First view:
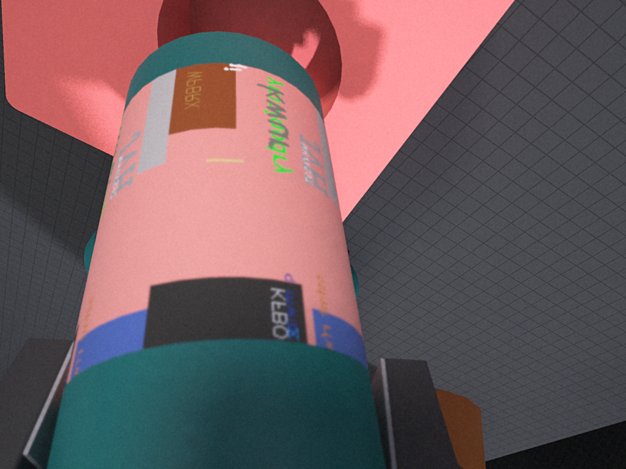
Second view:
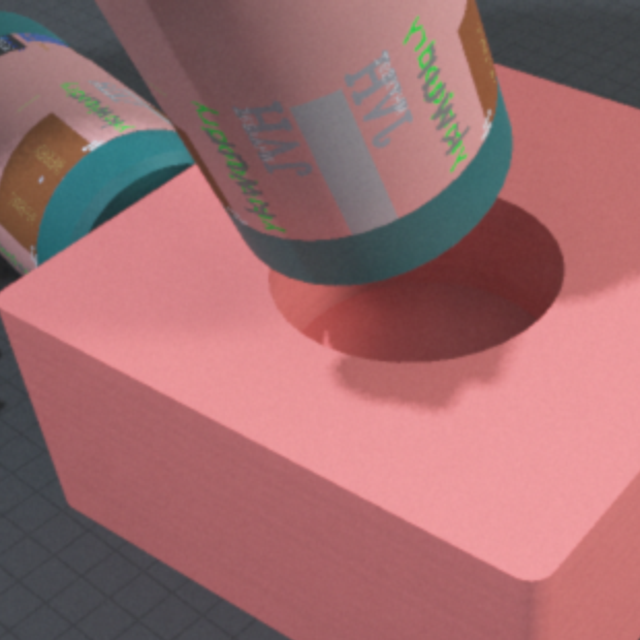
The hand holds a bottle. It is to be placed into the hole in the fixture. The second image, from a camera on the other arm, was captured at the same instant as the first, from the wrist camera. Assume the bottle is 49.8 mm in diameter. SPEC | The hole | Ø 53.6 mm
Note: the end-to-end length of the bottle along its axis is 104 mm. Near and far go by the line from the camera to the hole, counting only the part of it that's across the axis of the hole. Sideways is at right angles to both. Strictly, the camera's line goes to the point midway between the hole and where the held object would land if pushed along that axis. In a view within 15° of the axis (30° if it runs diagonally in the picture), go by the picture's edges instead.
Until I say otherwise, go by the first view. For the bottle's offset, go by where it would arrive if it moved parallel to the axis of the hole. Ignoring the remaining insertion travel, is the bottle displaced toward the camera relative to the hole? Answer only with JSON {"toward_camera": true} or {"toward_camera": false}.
{"toward_camera": false}
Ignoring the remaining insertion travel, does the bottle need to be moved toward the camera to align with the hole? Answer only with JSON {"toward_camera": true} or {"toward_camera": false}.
{"toward_camera": true}
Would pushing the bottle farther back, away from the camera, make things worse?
Yes
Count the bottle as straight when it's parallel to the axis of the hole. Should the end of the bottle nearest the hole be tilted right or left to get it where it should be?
right
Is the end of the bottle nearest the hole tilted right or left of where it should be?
left
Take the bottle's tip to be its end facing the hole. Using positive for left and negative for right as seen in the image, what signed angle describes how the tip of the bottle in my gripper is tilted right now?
20°
